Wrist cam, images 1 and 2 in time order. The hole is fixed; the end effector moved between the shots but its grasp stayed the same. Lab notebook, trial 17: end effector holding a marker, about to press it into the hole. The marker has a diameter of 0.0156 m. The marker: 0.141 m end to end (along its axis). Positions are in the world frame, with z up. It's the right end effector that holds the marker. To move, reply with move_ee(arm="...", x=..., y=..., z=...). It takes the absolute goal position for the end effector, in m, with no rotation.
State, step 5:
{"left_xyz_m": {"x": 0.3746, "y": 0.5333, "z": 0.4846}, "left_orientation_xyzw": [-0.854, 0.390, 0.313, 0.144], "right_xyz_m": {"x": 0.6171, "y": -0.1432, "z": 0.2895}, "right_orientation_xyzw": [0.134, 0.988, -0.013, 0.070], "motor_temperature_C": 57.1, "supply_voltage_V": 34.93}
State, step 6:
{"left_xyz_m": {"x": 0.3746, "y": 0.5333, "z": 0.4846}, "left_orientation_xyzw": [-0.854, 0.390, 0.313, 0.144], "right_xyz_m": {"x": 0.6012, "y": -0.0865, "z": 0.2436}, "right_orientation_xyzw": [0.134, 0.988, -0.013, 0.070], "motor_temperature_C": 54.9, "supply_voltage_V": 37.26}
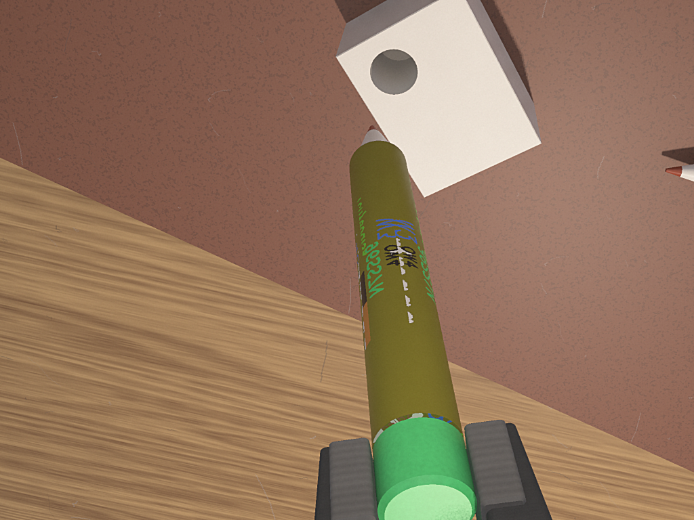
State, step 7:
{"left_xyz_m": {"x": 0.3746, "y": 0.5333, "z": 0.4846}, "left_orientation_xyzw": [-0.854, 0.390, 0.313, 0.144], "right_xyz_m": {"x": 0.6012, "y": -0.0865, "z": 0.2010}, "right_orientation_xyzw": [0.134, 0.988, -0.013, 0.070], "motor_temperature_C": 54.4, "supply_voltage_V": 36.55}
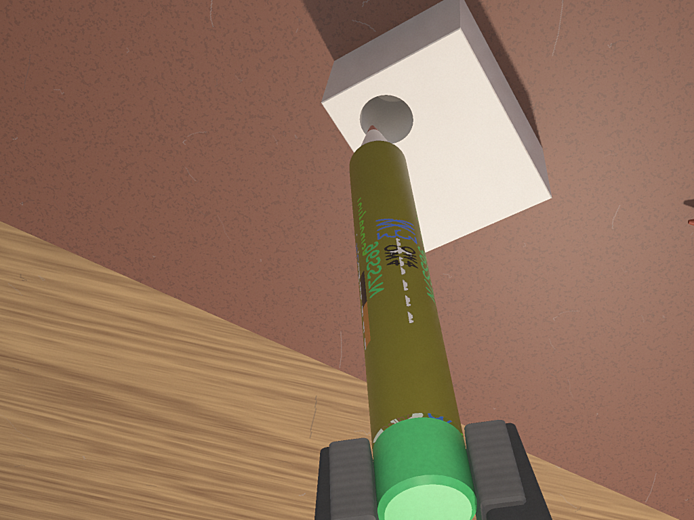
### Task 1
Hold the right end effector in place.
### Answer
move_ee(arm="right", x=0.6012, y=-0.0865, z=0.2010)

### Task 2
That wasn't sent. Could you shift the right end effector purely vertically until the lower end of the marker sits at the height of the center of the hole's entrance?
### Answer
move_ee(arm="right", x=0.6012, y=-0.0865, z=0.1663)
